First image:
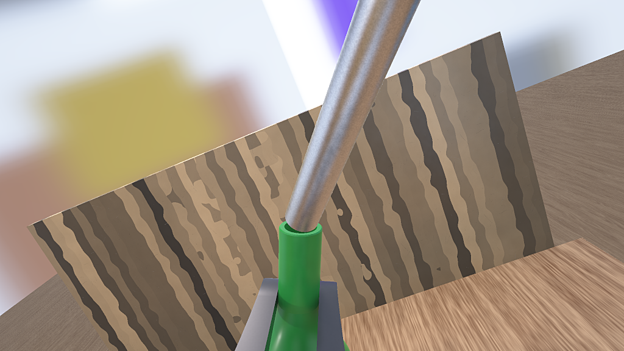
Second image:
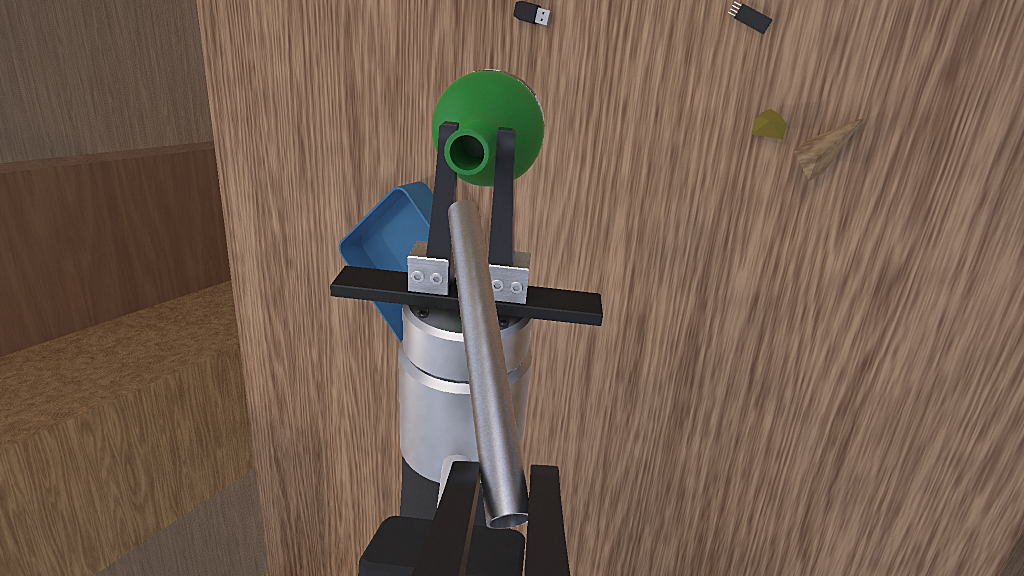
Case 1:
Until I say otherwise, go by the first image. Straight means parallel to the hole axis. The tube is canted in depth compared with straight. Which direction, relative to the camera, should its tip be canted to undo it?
Toward the camera

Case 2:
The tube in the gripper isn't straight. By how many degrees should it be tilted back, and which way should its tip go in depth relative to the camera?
29.8°, tip toward the camera

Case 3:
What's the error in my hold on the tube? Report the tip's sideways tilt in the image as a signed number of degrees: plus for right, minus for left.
-12.9°

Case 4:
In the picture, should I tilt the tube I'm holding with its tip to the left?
No

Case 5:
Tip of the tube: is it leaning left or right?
Left.

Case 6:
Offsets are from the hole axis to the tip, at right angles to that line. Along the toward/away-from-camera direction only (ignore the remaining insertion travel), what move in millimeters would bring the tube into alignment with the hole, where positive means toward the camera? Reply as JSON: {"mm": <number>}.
{"mm": -18}
